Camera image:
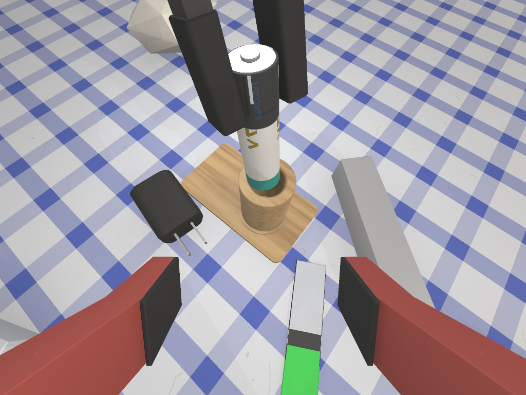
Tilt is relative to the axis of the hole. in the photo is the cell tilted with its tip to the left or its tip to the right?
right
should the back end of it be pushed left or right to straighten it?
right
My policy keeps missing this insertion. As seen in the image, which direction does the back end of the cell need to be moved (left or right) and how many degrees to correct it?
Right, 7 degrees
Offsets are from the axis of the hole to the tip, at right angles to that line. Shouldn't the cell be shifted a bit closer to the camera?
No
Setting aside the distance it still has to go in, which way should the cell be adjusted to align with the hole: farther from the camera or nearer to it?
Farther
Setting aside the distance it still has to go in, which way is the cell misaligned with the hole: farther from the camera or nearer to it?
Nearer
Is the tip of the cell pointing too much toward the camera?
Yes
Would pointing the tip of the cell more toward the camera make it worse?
Yes
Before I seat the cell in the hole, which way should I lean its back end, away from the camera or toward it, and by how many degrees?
Toward the camera, by 6 degrees.
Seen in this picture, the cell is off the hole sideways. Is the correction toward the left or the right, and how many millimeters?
Toward the right, 2.5 mm
